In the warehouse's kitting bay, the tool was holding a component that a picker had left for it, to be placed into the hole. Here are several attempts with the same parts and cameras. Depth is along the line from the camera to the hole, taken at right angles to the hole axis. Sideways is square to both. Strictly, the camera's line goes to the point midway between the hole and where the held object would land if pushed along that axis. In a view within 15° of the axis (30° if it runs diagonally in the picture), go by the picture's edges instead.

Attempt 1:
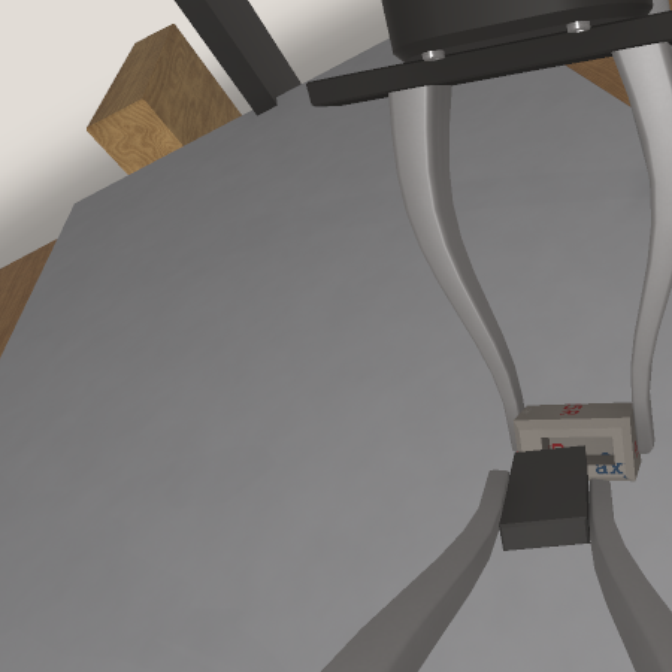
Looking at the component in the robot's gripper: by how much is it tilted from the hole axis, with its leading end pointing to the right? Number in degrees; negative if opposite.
-12.2
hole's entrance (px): [577, 451]
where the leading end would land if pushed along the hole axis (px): [562, 441]
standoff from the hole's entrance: 12.7 mm

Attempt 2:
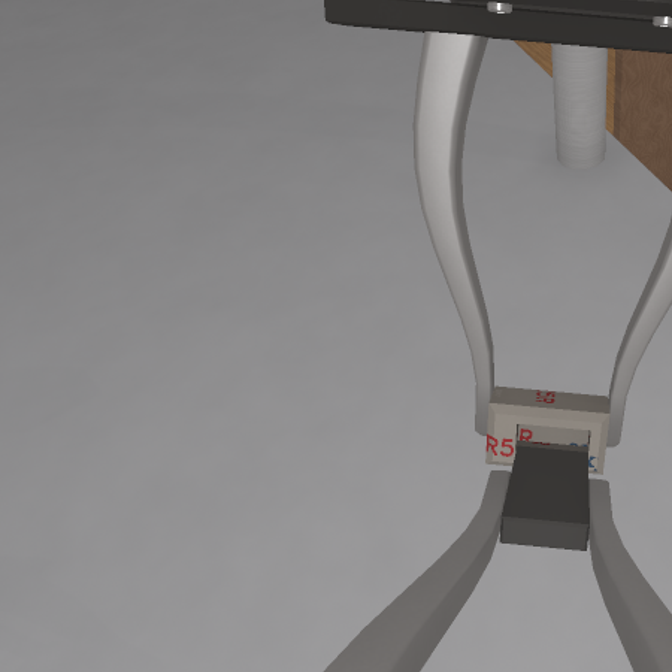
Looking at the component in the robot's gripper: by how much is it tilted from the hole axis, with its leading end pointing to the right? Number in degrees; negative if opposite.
0.3
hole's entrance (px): [552, 441]
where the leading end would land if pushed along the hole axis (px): [553, 441]
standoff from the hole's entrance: 10.9 mm

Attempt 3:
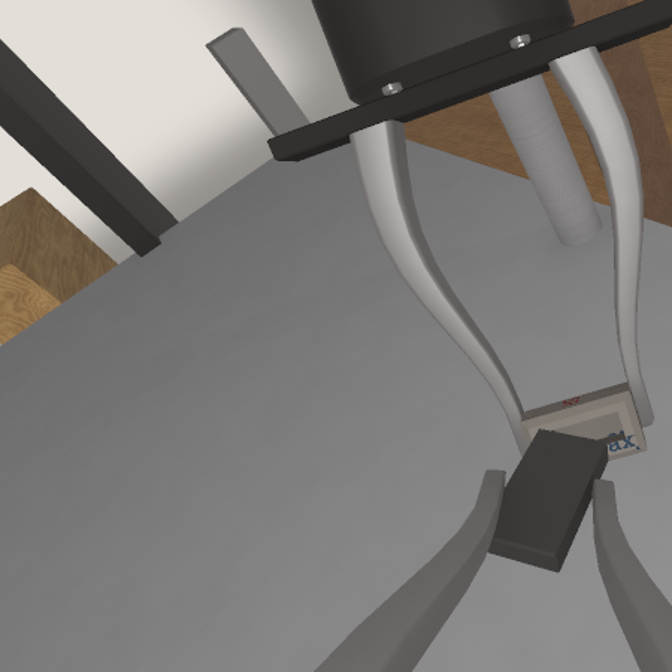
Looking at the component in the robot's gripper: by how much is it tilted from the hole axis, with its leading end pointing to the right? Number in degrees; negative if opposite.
13.8
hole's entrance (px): [588, 434]
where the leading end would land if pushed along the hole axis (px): [578, 421]
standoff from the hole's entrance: 22.0 mm

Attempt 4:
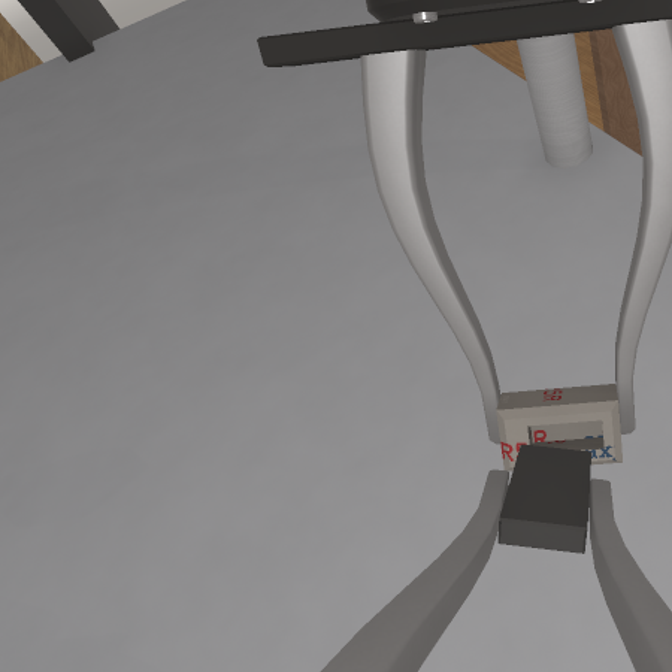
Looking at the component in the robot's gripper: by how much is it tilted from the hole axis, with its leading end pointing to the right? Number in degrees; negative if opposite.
2.5
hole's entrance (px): [566, 437]
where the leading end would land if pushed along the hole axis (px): [556, 442]
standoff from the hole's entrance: 9.7 mm

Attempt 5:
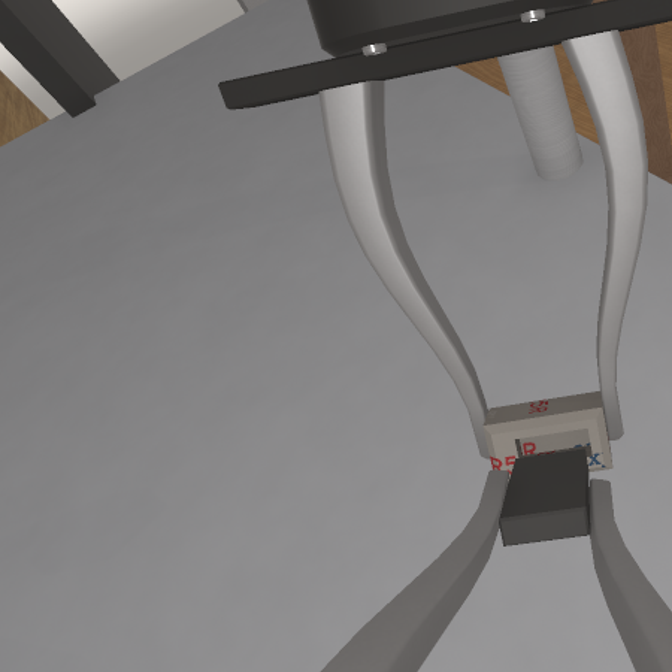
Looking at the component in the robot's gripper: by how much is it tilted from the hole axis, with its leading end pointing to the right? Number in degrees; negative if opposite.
0.9
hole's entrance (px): [553, 447]
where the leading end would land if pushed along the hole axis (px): [553, 448]
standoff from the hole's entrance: 10.1 mm

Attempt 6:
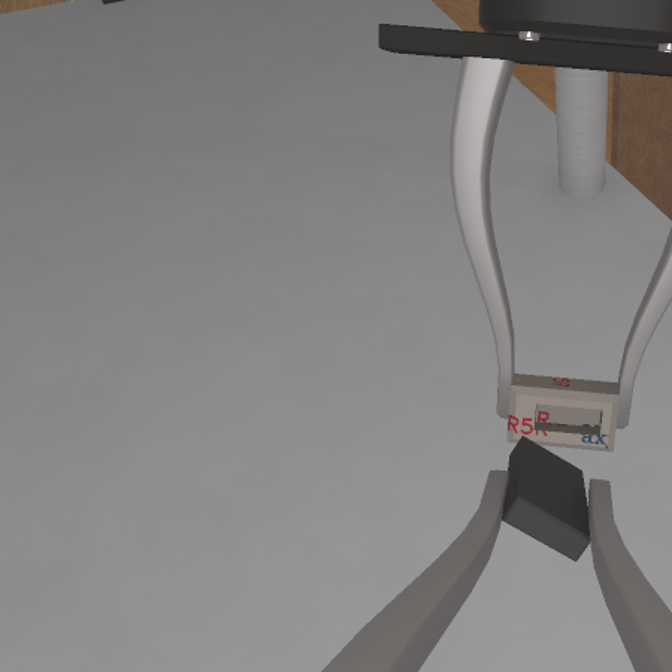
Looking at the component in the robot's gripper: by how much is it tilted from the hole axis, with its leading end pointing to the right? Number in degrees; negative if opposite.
-3.0
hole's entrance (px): [568, 420]
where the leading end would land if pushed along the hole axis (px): [550, 422]
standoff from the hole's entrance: 30.1 mm
